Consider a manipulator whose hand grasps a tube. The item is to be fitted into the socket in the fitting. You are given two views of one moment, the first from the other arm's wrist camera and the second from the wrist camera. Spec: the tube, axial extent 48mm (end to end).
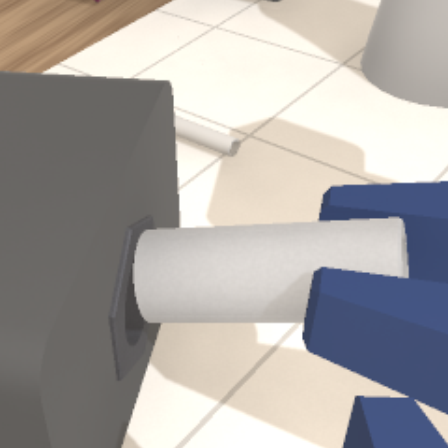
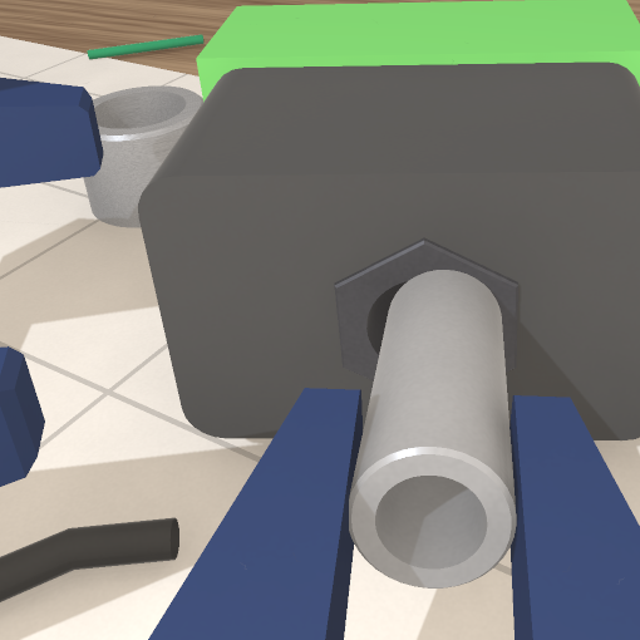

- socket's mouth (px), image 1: (138, 295)
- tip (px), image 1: (150, 275)
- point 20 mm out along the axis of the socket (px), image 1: (238, 308)
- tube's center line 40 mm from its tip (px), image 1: (356, 270)
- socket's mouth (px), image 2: (427, 329)
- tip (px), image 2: (444, 322)
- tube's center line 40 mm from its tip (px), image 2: (434, 475)
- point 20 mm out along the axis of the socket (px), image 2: (422, 414)
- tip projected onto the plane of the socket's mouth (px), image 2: (444, 315)
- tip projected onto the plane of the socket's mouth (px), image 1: (141, 274)
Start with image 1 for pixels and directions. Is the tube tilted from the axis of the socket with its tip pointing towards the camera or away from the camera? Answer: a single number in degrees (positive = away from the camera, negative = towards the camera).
8
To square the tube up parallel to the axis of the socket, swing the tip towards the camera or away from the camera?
towards
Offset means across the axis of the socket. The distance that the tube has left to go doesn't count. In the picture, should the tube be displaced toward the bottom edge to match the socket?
Yes
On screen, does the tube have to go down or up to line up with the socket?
Down
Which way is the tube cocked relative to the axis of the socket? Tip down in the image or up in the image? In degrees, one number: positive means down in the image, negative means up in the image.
8
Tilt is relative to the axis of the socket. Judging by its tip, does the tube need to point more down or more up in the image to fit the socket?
up
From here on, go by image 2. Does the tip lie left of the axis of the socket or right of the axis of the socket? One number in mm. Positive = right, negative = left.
3
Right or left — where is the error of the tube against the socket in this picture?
Right
